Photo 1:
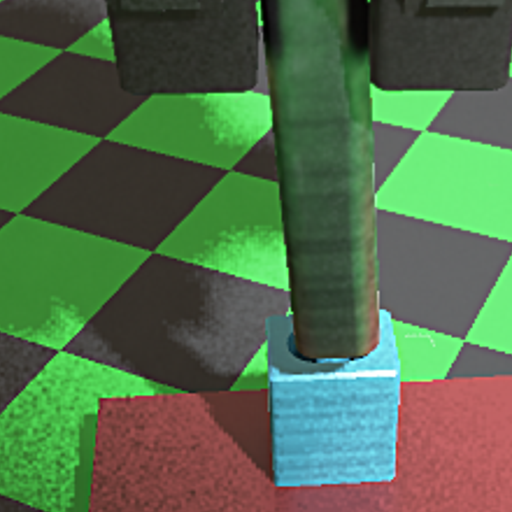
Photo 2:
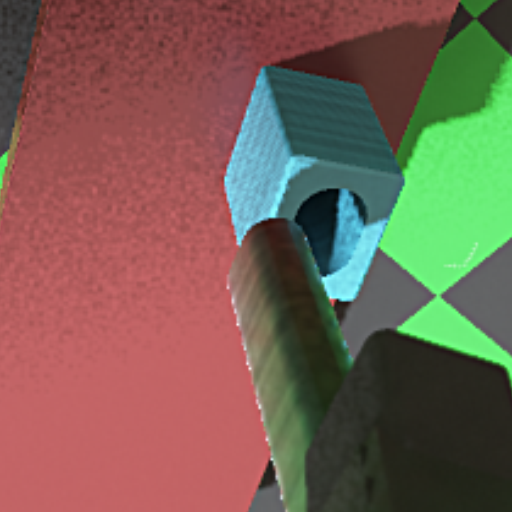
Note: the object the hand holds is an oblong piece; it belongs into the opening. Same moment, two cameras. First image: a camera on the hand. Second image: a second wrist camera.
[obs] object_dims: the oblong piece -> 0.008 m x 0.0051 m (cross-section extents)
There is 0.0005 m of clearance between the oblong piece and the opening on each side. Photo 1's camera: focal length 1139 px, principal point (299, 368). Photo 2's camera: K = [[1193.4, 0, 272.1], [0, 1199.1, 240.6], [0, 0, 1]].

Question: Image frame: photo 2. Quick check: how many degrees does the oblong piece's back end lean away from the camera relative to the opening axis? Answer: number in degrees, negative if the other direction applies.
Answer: -3
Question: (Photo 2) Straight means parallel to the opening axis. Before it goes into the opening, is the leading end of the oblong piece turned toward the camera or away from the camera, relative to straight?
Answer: away
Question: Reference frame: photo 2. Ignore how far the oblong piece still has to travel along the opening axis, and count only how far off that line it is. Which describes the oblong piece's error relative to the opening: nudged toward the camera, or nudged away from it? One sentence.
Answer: It's nudged toward the camera.
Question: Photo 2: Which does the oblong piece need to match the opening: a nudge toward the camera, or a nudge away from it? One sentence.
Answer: It needs a nudge away from the camera.
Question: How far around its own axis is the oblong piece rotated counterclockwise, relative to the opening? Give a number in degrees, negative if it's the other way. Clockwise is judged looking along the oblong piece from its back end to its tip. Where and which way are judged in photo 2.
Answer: -4
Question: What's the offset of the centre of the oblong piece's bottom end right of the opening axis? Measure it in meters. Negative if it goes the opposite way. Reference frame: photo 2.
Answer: -0.0051
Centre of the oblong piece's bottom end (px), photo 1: (337, 340)
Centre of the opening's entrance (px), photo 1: (331, 341)
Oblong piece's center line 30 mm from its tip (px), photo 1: (316, 42)
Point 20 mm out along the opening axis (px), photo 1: (332, 171)
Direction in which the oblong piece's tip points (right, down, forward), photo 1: [0.07, 0.74, 0.67]
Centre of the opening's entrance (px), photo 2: (325, 234)
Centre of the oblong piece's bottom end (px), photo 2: (266, 262)
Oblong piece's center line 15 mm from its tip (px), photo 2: (305, 384)
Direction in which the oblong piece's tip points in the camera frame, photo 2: [-0.17, -0.52, 0.83]
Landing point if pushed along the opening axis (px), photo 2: (256, 222)
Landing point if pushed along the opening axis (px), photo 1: (337, 381)
